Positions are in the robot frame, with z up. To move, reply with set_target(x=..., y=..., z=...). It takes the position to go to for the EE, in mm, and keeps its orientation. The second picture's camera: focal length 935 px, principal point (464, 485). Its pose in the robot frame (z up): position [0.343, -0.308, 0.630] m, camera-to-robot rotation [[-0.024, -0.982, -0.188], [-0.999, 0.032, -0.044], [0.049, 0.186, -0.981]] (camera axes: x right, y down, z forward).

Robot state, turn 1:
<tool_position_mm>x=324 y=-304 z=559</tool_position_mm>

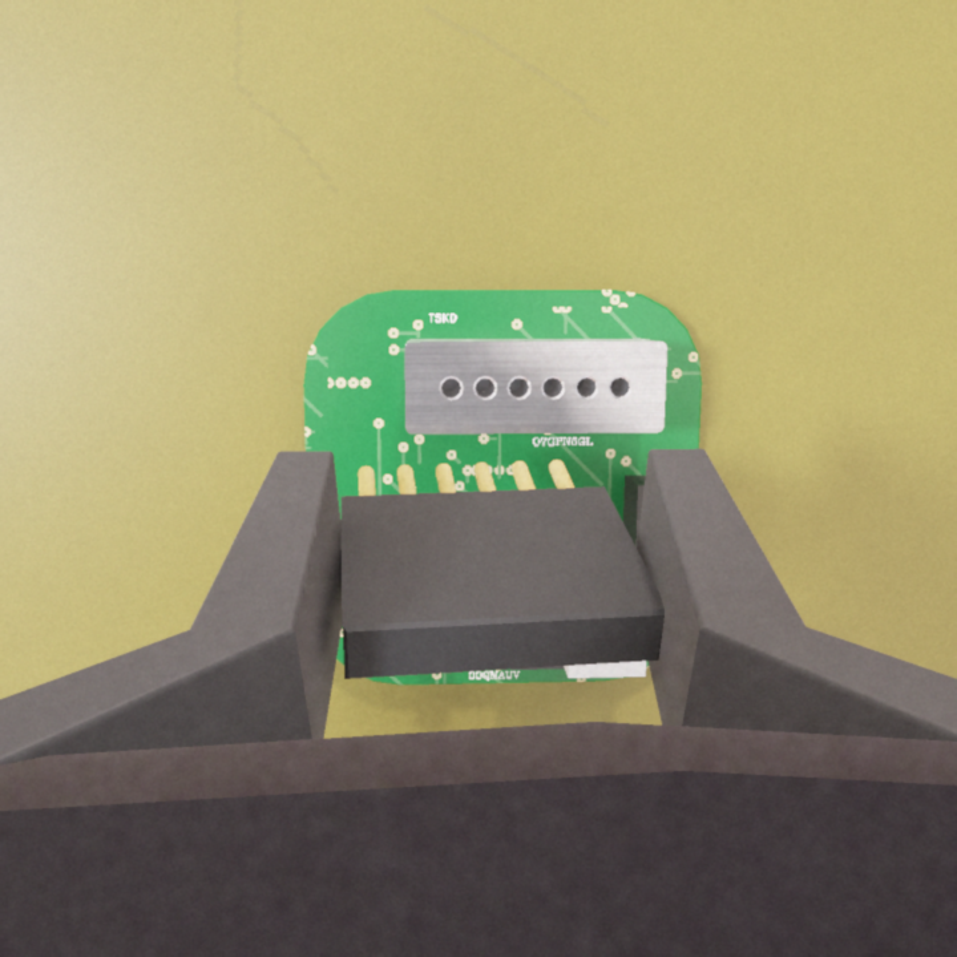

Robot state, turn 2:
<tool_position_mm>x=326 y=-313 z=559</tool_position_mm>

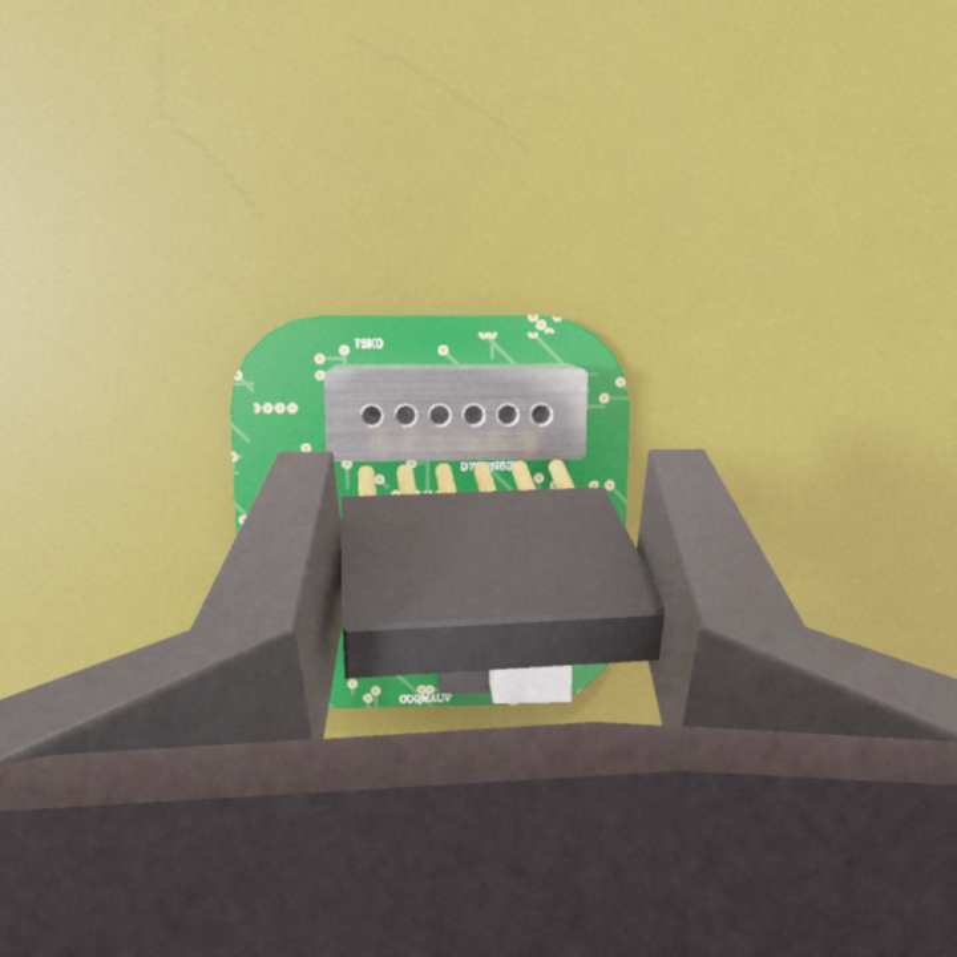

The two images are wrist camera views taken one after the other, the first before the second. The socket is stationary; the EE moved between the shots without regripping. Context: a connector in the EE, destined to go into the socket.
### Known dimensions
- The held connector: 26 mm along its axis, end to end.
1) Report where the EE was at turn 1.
x=324 y=-304 z=559
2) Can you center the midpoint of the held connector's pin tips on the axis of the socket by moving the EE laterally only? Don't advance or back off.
set_target(x=330, y=-313, z=559)
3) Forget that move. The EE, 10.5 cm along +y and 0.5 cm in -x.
set_target(x=321, y=-208, z=559)
